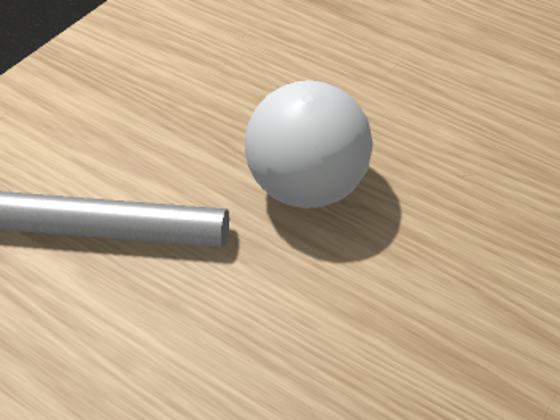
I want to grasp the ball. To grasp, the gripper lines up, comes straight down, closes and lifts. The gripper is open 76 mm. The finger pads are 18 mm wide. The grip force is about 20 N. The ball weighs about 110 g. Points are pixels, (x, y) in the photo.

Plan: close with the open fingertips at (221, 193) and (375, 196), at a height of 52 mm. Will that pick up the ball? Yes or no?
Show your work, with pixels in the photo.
Way in: clear.
Between the pads: nothing. They close 10 mm to the side of it.
Answer: No
